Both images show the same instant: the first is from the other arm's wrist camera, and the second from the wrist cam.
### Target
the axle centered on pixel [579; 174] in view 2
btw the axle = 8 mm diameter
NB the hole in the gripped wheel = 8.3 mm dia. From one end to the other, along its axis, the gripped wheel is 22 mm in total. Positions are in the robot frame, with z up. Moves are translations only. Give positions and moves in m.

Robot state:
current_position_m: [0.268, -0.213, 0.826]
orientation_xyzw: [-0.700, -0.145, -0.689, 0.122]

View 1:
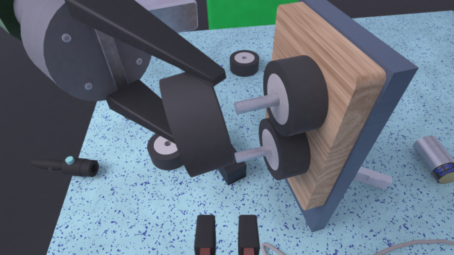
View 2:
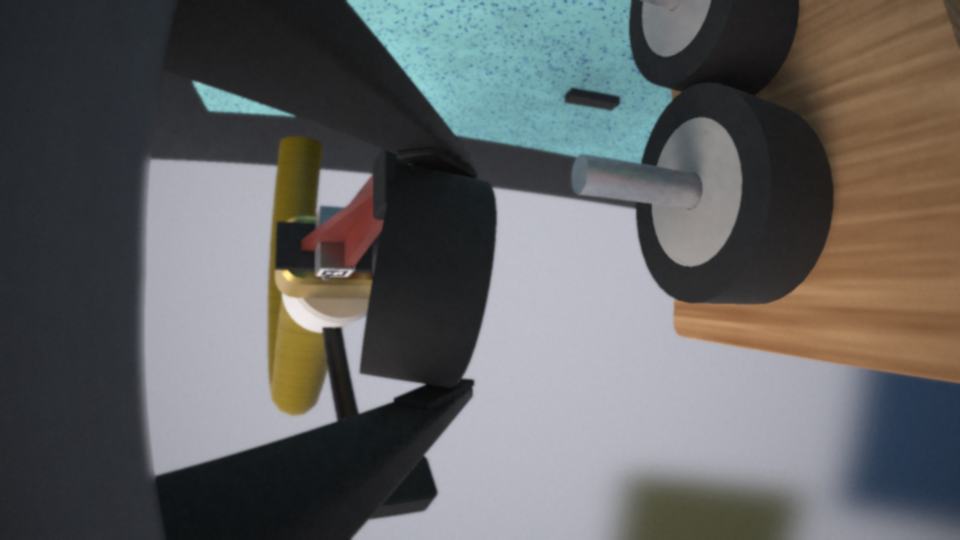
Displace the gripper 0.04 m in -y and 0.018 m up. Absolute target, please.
[0.268, -0.253, 0.844]
